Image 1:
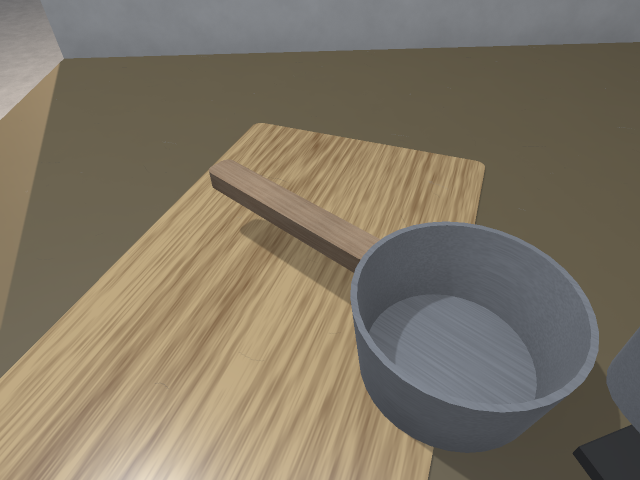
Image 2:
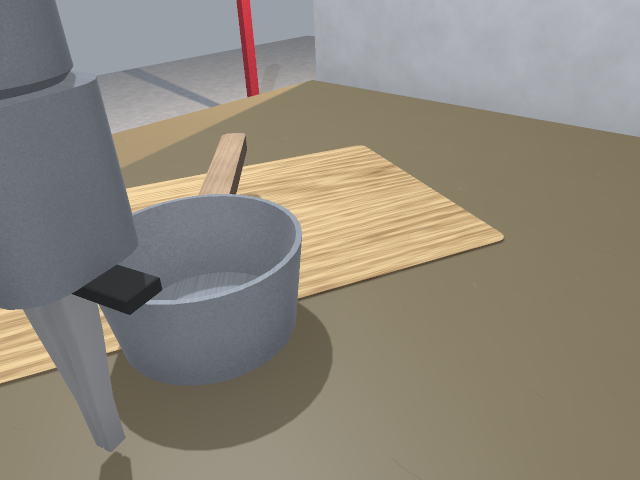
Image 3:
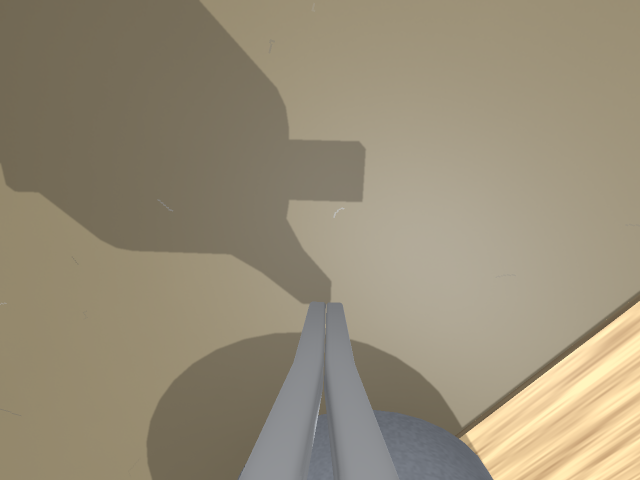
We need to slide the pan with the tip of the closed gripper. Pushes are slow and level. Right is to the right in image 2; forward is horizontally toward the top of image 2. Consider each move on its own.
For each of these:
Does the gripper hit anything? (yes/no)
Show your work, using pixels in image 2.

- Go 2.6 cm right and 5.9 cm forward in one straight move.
Path of the gripper's tip: (110, 440) to (194, 351)
Height above the table: 0.7 cm to 0.7 cm
After 3.1 cm, a finger hits the pan at (130, 302).
Answer: yes

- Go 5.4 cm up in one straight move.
Path of the gripper's tip: (110, 440) to (77, 353)
Height above the table: 0.7 cm to 6.2 cm
Nothing is in the way.
Answer: no

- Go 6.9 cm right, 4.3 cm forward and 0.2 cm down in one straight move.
Path of the gripper's tip: (110, 440) to (266, 371)
Height above the table: 0.7 cm to 0.6 cm
After 4.4 cm, a finger hits the pan at (172, 304).
Answer: yes
